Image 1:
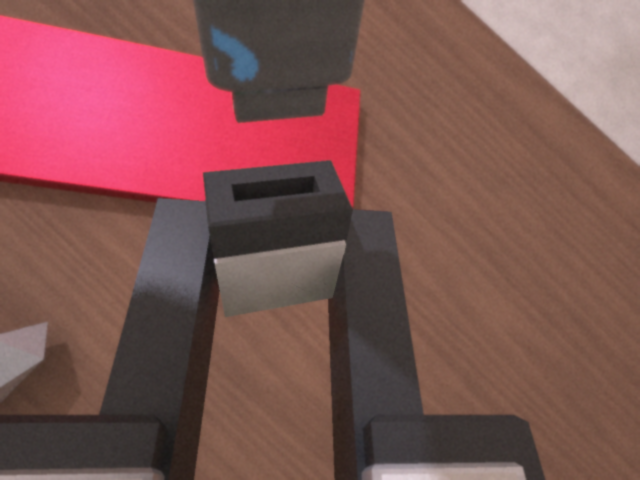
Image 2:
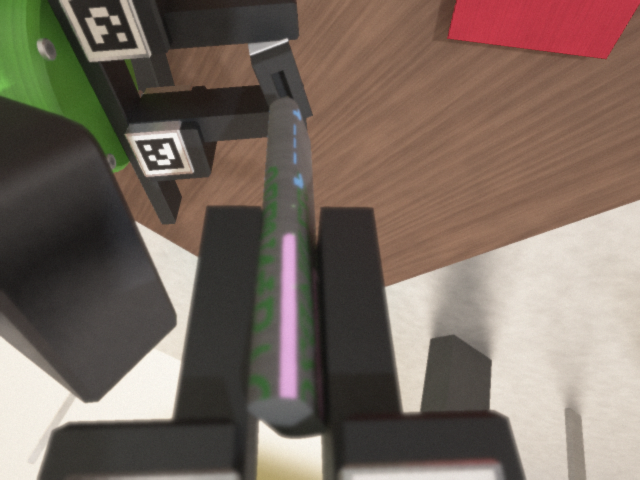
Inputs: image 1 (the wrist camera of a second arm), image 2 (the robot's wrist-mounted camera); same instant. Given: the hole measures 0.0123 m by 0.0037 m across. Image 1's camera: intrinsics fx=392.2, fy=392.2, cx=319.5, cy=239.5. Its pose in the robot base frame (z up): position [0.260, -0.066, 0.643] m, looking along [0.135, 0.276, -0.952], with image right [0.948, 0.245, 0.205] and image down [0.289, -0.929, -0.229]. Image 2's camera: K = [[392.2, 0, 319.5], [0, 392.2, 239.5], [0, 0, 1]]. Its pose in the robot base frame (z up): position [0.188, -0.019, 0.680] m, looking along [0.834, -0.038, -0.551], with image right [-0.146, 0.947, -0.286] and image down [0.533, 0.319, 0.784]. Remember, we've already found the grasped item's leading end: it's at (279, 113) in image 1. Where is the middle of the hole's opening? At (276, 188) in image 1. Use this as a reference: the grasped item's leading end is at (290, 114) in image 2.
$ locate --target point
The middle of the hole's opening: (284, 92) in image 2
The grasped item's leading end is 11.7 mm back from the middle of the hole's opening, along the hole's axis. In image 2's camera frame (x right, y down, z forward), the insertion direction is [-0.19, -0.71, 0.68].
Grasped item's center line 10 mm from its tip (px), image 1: (280, 32)
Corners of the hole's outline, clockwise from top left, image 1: (231, 184), (314, 175), (320, 191), (234, 201)
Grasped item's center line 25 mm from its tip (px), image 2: (290, 174)
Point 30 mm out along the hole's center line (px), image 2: (301, 153)
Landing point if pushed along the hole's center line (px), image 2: (285, 94)
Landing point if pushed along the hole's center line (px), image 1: (278, 187)
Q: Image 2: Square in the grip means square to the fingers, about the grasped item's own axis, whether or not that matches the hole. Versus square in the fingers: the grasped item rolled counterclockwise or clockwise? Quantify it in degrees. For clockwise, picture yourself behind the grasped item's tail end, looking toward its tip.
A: 19° counterclockwise
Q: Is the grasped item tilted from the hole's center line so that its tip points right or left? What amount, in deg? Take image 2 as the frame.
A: 8° right
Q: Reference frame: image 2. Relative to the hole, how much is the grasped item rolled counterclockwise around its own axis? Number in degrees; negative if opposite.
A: 0
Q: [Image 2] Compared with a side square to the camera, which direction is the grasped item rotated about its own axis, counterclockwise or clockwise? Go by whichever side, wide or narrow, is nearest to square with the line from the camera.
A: Counterclockwise
